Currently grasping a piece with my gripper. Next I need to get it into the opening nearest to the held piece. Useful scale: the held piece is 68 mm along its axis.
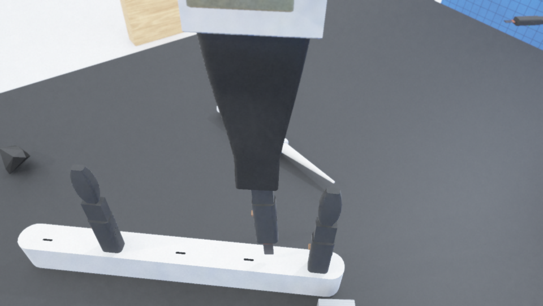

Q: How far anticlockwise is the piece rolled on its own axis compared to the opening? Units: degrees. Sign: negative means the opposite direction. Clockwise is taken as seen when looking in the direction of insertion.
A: +3

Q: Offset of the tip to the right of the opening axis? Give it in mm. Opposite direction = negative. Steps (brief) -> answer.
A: Tip at (269, 253), opening at (248, 259)
Gap along the axis ≈ 3.9 mm
Pushed straight in, it lands at (268, 258)
Its miss has a component of 20.2 px to the right
Scale that way ≈ 2.09 px/mm
Offset = 20.2 / 2.09 = 9.7 mm
Answer: +9.7

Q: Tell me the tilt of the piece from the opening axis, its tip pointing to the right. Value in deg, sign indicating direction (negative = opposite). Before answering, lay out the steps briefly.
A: Tip at (269, 253)
30 mm back along its center line: (264, 210)
If it were straight, that would be at (270, 215)
The difference has a component of 5.6 px to the left
At about 2.35 px/mm, that's 5.6 / 2.35 = 2.4 mm
Its top leans asin(2.4 / 30) = 5° that way, so its tip points to the right
Answer: +5

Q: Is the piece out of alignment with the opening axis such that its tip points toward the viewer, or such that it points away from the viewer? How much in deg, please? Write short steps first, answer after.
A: If it were straight, the piece would be seen about 31° from end-on
It's seen about 37° from end-on
Its top leans 37 - 31 = 6° away from the viewer, so its tip points toward the viewer
Answer: 6 degrees toward

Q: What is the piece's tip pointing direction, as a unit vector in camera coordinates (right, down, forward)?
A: [0.05, 0.78, 0.62]

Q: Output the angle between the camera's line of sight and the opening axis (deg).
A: 30

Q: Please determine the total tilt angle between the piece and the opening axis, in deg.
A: 8
